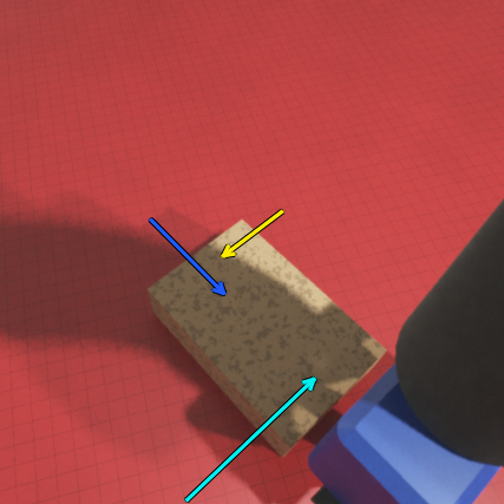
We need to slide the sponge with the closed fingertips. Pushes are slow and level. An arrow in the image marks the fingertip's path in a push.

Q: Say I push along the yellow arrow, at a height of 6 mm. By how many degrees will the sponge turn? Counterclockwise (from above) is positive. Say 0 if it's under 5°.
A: 27
